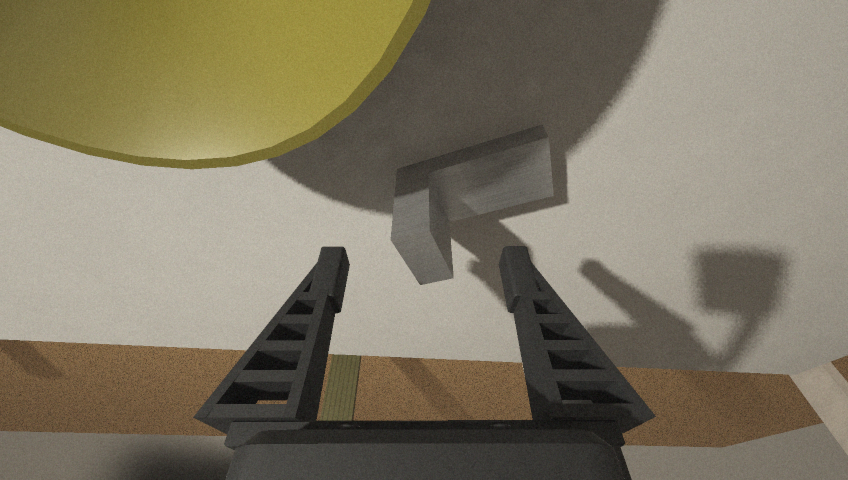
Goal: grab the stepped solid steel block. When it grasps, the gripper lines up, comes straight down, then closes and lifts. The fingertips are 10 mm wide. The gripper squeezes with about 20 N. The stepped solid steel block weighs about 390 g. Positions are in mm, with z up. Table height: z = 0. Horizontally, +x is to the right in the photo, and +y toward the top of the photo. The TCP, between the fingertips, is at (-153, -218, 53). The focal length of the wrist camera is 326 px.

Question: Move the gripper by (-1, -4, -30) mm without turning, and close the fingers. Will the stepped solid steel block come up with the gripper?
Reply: Yes
